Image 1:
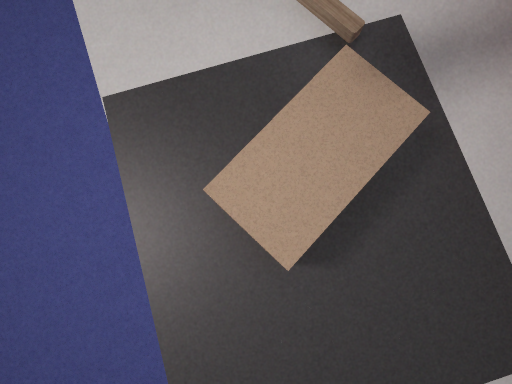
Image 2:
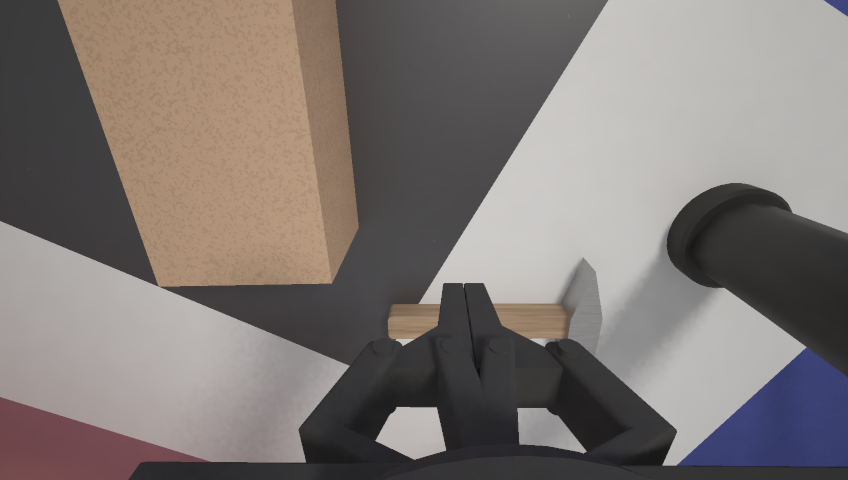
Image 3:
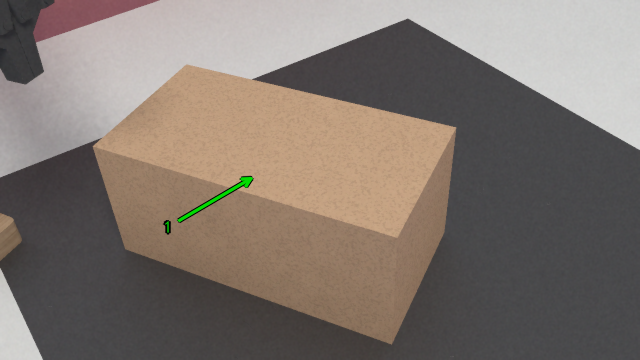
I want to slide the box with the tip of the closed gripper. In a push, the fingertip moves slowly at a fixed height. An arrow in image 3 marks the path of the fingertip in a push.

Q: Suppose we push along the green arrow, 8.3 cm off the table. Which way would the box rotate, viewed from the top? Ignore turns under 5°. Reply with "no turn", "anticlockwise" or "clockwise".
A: no turn
